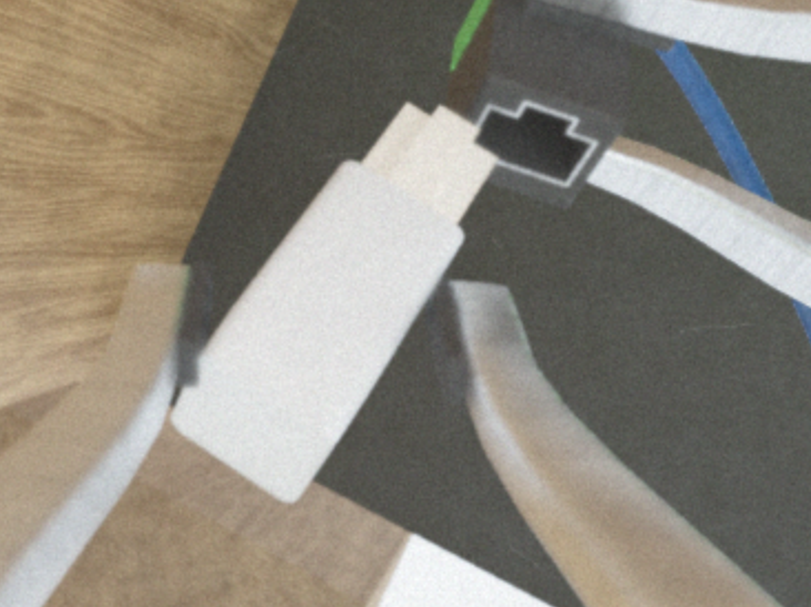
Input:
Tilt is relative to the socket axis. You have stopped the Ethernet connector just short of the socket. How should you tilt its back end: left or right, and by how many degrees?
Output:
Right, 17°

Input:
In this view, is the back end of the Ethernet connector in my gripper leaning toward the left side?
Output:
Yes

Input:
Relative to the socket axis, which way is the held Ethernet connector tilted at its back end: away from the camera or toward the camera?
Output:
Toward

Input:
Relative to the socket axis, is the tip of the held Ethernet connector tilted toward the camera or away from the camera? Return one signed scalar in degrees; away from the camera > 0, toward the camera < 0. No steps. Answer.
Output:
+5

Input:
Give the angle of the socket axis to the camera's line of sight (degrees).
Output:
45°

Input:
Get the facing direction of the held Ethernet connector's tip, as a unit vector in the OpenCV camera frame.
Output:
[0.49, -0.58, 0.65]

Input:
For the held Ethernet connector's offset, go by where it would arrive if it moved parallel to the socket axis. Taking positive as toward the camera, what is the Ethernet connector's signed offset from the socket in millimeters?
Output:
+1.6 mm

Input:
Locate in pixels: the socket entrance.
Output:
(528, 146)

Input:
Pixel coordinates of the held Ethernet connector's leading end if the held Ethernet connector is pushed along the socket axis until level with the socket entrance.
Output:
(445, 126)

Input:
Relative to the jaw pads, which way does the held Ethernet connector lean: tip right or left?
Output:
Right

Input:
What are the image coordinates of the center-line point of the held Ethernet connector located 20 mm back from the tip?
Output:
(365, 260)
